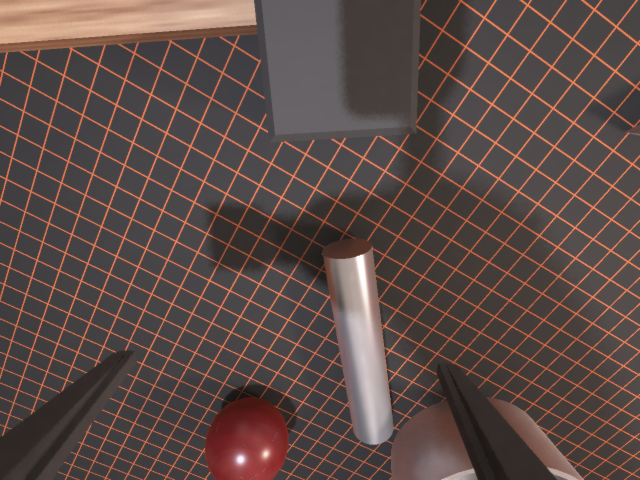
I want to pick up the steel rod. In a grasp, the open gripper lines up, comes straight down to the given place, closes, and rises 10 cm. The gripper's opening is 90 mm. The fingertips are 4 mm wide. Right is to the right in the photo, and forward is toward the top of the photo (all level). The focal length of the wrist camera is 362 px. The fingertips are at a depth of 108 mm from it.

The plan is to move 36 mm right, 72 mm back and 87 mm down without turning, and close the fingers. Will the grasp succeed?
No.

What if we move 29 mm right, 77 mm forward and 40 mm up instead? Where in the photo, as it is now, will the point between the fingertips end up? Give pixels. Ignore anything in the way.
[471, 64]

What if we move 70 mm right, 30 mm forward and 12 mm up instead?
[574, 296]
